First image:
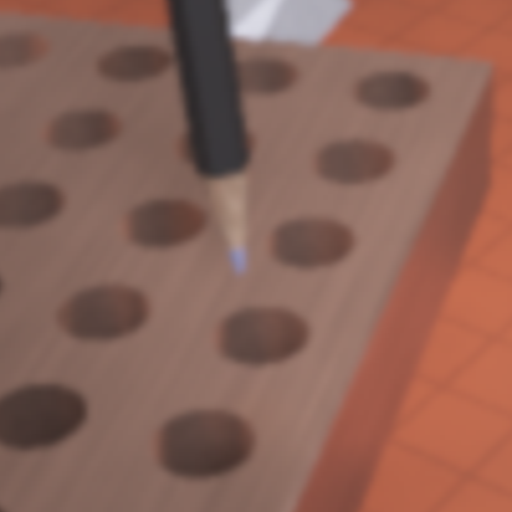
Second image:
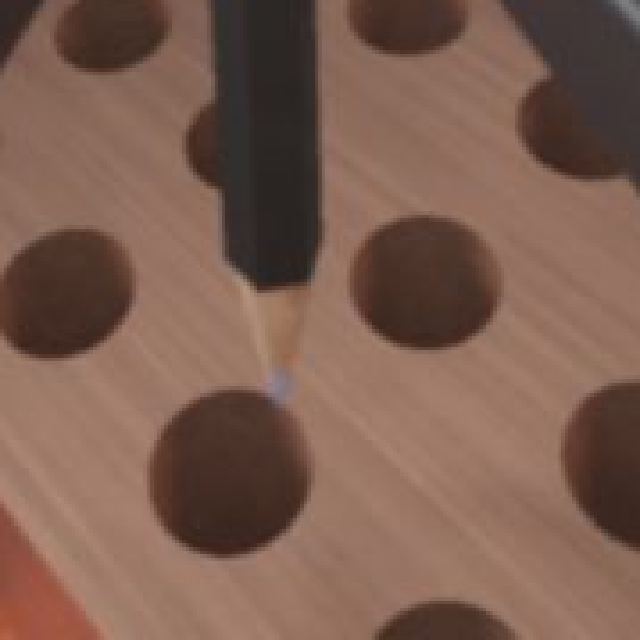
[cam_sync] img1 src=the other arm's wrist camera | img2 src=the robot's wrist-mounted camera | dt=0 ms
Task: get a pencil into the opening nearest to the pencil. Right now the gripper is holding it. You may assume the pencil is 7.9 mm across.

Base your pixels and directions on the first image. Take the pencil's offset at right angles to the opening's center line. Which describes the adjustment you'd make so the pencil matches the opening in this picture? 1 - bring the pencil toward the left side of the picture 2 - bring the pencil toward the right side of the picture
2
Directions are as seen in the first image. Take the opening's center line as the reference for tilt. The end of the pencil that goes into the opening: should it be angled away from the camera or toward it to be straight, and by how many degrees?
Away from the camera, 5.9°
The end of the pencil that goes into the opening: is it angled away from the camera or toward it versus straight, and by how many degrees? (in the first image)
Toward the camera, 5.9°
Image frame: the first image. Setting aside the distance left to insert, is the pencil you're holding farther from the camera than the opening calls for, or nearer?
Farther
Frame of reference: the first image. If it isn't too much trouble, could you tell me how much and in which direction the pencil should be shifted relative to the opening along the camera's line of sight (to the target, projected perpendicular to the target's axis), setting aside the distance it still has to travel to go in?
5.0 mm toward the camera
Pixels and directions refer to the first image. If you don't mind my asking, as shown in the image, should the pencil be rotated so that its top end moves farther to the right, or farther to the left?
Its top end should move 2.9° farther to the right.
